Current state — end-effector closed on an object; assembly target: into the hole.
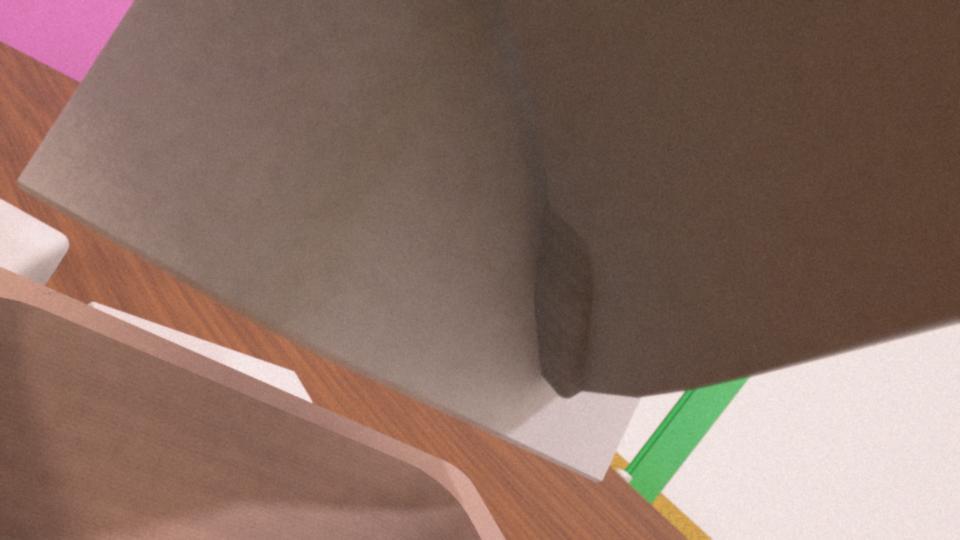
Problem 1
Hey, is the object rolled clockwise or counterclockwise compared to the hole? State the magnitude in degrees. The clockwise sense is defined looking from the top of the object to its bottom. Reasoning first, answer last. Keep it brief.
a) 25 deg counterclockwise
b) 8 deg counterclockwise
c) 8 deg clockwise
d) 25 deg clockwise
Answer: Across its bottom, its midline runs from (258, 305) to (505, 440)
Matched to the hole, that would run from (308, 330) to (450, 414)
So it's rolled about 25° counterclockwise
Final answer: a

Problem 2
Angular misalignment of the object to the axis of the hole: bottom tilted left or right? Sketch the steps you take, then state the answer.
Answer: Bottom at (365, 363)
30 mm back along its center line: (511, 91)
If it were straight, that would be at (556, 92)
The difference has a component of 39.2 px left
At about 10.74 px/mm, that's 39.2 / 10.74 = 3.6 mm
Its top leans asin(3.6 / 30) = 7° that way, so its bottom points right
Final answer: Right

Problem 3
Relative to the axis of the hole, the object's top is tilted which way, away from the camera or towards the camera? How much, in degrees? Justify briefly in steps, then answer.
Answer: If it were straight, the object would be seen about 74° from end-on
It's seen about 89° from end-on
Its top leans 89 - 74 = 15° away from the camera, so its bottom points towards the camera
Final answer: 15 deg away

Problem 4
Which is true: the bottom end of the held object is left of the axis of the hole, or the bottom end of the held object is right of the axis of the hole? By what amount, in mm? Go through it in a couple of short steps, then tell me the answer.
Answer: Bottom at (365, 363), hole at (271, 505)
Gap along the axis ≈ 16.6 mm
Pushed straight in, it lands at (266, 503)
Its miss has a component of 5.3 px left
Scale that way ≈ 10.56 px/mm
Offset = 5.3 / 10.56 = 0.5 mm
Final answer: 0.5 mm left

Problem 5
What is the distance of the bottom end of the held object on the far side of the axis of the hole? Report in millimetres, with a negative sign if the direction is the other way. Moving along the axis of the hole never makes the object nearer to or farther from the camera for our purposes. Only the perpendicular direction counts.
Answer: -0.3
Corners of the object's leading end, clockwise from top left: (2, 178), (396, 373), (605, 486), (276, 336)
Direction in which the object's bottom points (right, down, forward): [-0.46, 0.88, -0.15]
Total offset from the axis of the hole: 0.6 mm
